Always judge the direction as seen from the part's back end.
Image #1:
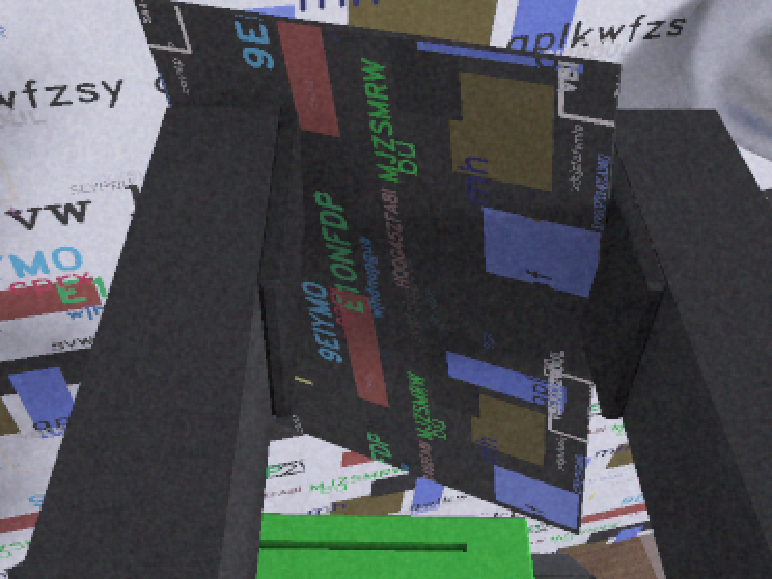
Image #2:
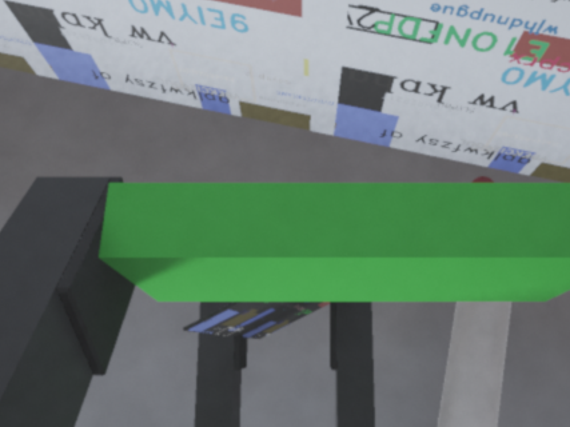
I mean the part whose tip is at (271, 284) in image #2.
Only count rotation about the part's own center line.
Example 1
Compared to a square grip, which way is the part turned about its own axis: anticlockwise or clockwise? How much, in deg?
Clockwise, 25°

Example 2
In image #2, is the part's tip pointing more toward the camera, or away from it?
Toward
